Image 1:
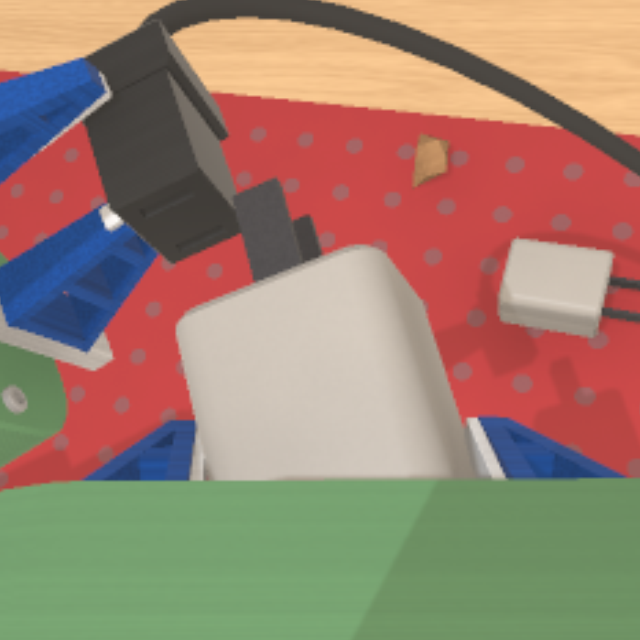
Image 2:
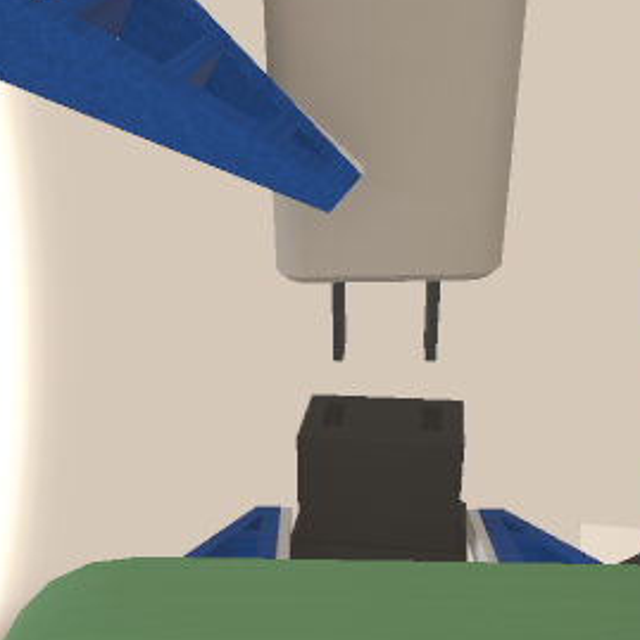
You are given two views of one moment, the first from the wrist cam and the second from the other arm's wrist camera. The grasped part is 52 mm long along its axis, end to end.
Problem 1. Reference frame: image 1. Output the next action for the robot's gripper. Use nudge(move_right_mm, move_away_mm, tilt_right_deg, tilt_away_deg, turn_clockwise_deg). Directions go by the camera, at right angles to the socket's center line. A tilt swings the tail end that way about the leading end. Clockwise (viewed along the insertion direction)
nudge(-12.1, 3.1, 4, -1, 4)
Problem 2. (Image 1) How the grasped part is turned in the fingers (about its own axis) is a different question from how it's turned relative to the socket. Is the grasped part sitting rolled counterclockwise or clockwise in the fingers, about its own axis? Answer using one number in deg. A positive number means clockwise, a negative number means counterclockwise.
-22
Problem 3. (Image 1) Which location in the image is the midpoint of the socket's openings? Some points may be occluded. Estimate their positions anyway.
[184, 221]
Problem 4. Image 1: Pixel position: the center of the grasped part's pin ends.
[273, 205]
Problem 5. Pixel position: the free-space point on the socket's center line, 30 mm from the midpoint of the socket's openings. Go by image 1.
[247, 418]
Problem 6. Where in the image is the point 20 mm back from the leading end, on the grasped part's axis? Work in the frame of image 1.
[310, 342]
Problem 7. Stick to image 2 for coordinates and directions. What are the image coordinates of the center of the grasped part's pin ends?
[384, 353]
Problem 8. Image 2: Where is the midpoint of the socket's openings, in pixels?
[382, 416]
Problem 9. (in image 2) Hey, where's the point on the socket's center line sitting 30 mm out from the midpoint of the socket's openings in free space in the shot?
[389, 183]
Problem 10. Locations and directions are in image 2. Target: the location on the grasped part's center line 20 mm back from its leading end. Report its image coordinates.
[387, 214]
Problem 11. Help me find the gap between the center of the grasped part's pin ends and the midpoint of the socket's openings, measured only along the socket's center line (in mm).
4
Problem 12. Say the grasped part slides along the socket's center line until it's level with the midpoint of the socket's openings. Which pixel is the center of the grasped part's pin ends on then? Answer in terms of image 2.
[383, 379]
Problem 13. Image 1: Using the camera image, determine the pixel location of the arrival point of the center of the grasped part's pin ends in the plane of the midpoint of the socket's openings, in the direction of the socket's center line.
[264, 180]
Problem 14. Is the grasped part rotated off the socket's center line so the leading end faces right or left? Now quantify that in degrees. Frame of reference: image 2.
0 deg
